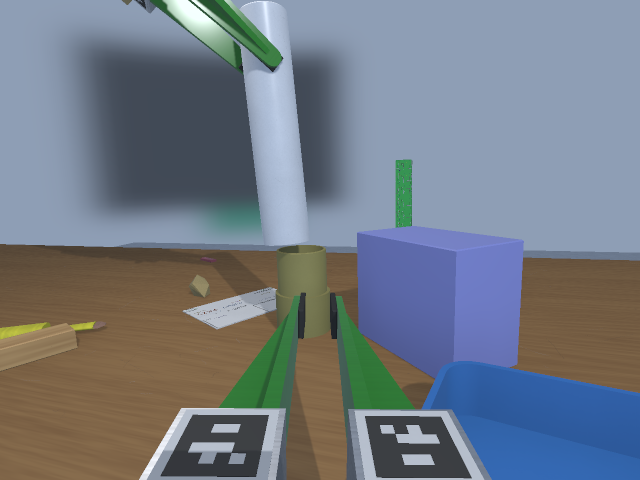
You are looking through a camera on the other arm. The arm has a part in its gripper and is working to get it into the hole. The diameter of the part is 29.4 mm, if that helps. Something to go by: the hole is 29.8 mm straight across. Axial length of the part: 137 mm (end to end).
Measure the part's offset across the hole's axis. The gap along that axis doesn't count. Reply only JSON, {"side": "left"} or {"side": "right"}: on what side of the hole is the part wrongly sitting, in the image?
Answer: {"side": "left"}
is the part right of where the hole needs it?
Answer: no
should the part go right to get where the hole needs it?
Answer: yes
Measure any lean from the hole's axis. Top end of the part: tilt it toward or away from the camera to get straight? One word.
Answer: toward
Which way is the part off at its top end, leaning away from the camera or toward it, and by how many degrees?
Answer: Away from the camera, 2.2°
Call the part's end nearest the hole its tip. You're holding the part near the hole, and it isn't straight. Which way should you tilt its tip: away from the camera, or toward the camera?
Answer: away
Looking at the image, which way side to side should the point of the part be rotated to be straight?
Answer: Left
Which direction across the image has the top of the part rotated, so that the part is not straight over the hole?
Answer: Left
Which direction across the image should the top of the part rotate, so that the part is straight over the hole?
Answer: Right
